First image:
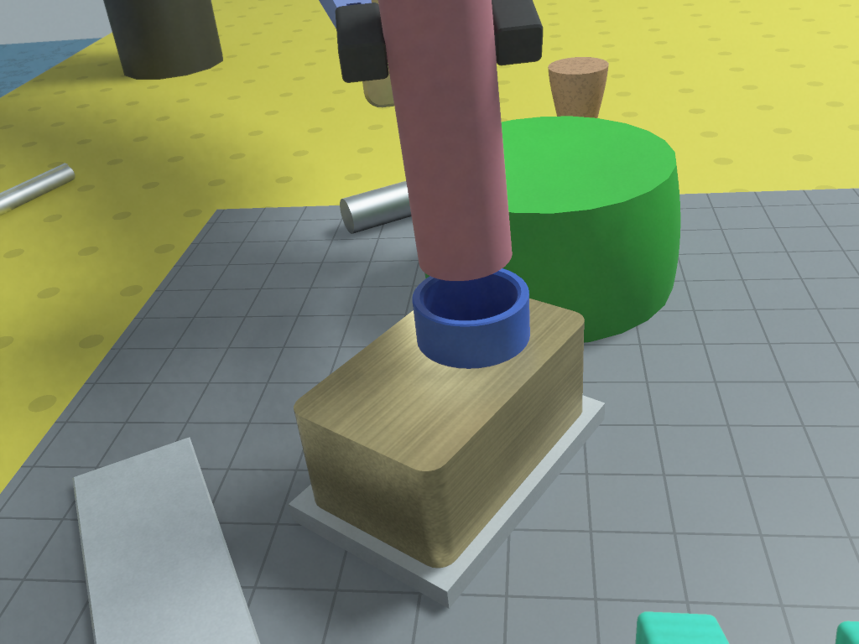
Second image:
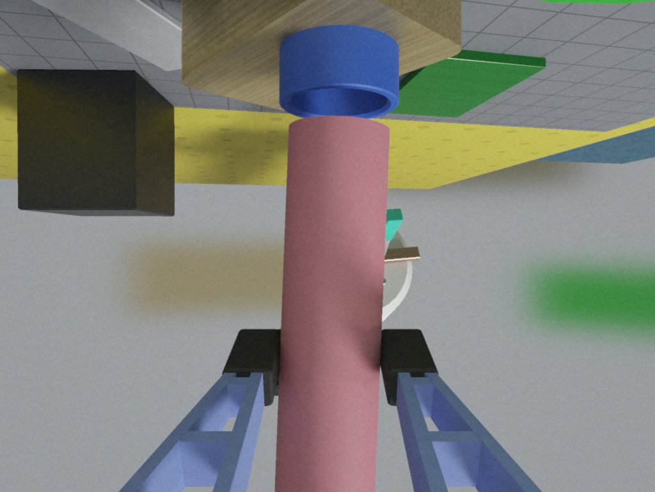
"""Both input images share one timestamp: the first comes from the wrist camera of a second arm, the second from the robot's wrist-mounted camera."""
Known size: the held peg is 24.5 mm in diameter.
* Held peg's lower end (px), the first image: (465, 256)
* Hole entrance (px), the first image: (470, 292)
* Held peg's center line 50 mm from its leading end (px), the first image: (442, 64)
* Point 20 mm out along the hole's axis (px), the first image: (465, 223)
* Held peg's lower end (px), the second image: (339, 130)
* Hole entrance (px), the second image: (338, 106)
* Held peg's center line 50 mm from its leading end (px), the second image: (330, 335)
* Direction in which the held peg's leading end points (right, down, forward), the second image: [0.04, -1.00, -0.01]
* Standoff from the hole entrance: 7.6 mm
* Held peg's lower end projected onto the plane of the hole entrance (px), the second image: (339, 98)
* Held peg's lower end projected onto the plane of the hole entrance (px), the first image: (467, 281)

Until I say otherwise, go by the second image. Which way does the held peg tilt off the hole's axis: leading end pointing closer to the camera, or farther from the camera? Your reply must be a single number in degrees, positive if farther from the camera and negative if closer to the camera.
0

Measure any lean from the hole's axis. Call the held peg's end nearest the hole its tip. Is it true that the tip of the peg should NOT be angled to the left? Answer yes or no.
no

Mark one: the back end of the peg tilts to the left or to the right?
left

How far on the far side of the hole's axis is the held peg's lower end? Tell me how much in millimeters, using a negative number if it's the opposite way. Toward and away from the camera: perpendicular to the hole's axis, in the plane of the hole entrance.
-5.9

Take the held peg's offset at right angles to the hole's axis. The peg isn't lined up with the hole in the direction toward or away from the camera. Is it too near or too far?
Too near
